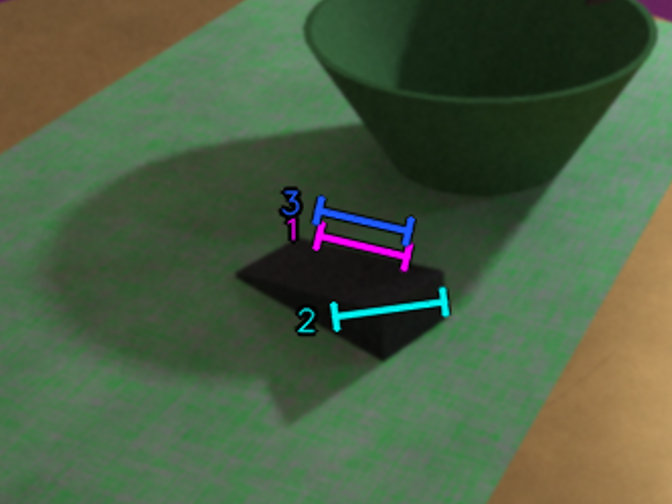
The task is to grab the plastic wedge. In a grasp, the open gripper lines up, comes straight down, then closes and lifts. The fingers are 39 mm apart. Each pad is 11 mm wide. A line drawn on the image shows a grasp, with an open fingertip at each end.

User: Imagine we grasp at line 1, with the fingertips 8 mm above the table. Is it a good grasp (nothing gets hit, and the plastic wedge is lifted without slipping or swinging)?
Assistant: No
